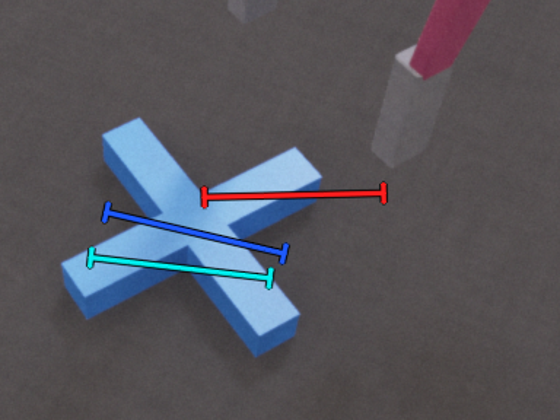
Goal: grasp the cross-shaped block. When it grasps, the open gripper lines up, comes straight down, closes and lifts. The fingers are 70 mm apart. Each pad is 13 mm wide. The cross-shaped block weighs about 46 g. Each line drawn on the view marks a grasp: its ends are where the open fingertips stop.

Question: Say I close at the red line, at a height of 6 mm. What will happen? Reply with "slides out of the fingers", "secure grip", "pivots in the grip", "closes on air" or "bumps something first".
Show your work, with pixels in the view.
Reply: Open fingertips: [204, 197] and [383, 193]
Way in: a finger hits the cross-shaped block at [178, 196].
Answer: bumps something first
